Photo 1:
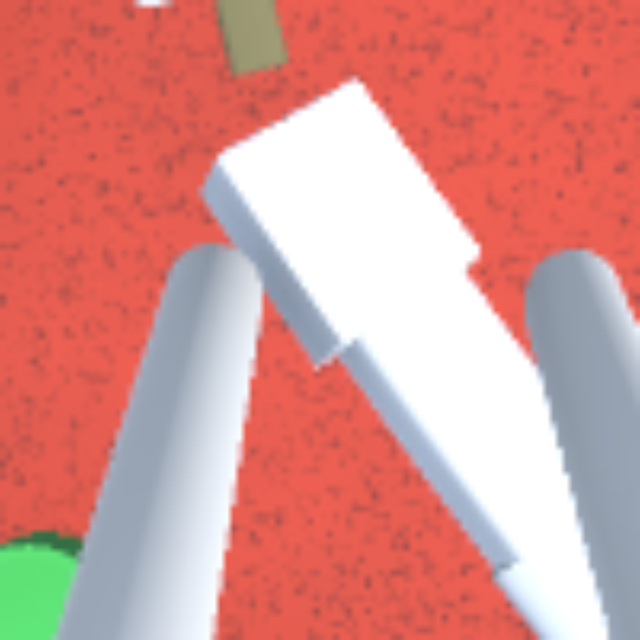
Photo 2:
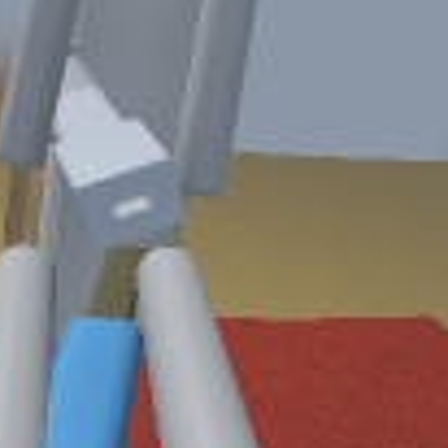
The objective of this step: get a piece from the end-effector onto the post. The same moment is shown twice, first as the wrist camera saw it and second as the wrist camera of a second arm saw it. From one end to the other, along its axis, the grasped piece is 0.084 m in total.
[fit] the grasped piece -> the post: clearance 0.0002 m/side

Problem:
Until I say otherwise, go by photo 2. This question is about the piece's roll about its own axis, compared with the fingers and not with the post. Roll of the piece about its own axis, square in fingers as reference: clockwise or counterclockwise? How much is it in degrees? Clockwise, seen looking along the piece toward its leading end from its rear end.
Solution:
Clockwise, 15.9 degrees
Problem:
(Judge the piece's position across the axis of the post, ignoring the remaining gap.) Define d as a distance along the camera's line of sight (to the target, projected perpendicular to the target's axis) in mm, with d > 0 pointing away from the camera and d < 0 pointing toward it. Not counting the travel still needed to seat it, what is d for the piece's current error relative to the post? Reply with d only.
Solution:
-3.9
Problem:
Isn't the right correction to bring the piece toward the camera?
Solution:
No
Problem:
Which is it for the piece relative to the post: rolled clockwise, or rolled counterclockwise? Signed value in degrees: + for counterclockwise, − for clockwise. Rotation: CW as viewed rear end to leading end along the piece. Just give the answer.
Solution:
-16.3
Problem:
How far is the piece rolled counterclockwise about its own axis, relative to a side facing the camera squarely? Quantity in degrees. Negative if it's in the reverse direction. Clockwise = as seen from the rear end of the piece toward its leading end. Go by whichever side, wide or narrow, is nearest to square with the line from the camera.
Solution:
15.0
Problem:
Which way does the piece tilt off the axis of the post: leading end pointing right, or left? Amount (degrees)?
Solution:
Right, 19.7 degrees
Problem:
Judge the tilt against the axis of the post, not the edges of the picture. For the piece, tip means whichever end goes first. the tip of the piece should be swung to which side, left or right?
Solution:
left
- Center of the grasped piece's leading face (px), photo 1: (276, 136)
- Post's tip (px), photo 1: (260, 69)
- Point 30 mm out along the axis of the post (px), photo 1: (348, 404)
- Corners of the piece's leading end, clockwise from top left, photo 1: (215, 154), (358, 75), (330, 119), (197, 194)
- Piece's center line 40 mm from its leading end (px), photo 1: (559, 528)
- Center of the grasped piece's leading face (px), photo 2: (133, 206)
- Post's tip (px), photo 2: (127, 250)
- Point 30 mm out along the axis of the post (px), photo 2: (145, 181)
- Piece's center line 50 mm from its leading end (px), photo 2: (65, 101)
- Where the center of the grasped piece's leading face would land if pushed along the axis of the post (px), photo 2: (128, 223)
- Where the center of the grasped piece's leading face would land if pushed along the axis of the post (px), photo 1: (257, 61)
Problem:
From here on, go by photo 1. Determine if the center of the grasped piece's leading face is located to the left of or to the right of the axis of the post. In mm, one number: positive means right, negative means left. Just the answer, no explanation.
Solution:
0.0
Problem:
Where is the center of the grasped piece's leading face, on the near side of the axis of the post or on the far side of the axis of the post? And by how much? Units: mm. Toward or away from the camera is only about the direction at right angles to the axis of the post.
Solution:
Near side, 4.0 mm
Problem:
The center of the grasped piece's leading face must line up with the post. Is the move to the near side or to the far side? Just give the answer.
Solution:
Far side
